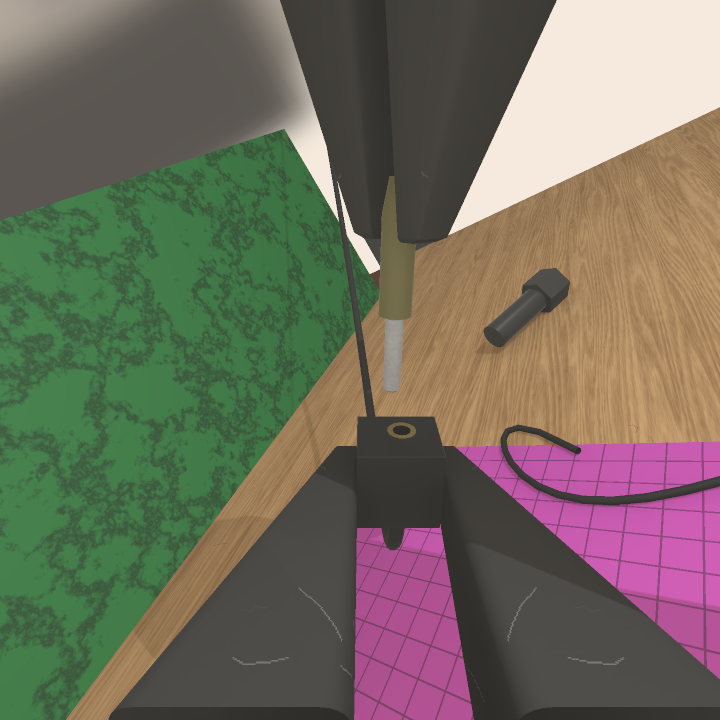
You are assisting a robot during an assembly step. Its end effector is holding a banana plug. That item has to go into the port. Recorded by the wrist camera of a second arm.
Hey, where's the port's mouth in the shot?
(401, 430)
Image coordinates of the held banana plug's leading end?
(391, 390)
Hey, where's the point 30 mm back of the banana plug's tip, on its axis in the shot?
(397, 259)
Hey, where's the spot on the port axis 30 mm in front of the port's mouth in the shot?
(406, 308)
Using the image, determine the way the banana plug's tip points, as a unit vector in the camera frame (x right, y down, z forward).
[-0.02, 0.93, 0.37]
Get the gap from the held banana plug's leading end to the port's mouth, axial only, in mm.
9 mm
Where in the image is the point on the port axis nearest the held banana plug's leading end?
(403, 395)
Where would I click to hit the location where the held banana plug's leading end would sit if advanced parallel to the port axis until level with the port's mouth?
(390, 424)
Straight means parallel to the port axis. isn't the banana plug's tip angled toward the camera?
yes
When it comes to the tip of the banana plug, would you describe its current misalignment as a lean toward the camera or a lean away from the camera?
Toward
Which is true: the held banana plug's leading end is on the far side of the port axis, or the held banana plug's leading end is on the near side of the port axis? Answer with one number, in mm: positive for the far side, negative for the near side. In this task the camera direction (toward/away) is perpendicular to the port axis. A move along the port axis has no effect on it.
+2
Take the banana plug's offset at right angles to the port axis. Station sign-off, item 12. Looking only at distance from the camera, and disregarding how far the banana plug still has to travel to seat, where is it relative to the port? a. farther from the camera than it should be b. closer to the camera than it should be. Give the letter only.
a
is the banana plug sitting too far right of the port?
no
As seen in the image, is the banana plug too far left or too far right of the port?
Too far left
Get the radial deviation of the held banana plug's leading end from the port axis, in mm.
4 mm
